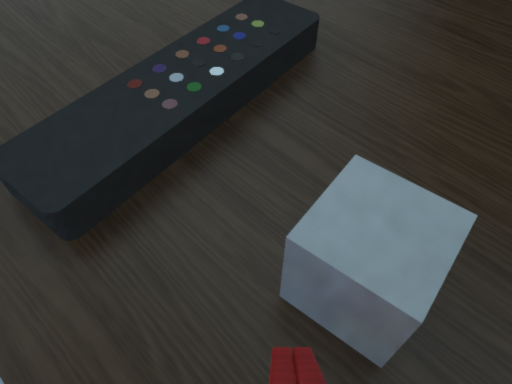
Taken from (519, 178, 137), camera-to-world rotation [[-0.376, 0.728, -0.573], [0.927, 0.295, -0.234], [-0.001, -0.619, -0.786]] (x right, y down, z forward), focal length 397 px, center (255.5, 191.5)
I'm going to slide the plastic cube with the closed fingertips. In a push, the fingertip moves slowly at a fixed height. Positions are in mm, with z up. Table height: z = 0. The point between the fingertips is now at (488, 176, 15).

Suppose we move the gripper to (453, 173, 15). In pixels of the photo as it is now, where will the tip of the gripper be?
(316, 268)

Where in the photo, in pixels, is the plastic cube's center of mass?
(368, 259)

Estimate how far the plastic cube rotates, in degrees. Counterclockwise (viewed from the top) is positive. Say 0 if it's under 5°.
-27

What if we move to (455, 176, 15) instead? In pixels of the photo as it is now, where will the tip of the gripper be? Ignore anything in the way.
(323, 278)

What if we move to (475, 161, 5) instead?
(259, 327)
